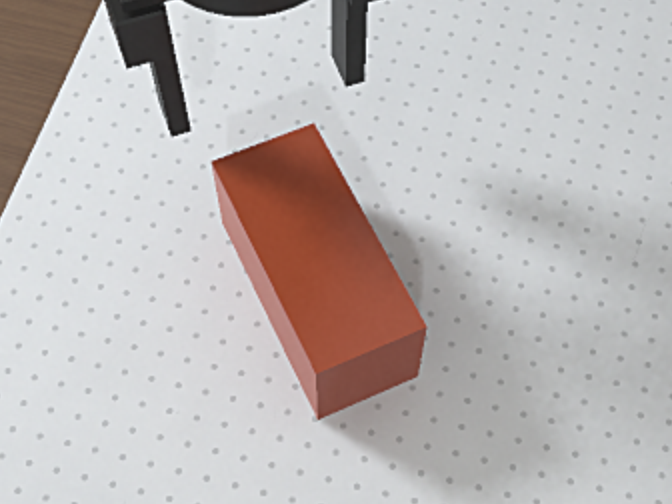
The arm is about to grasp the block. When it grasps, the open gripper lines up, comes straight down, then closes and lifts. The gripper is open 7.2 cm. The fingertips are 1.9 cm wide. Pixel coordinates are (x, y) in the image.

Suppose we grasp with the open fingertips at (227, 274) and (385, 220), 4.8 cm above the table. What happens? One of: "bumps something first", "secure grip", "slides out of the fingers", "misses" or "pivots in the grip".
secure grip
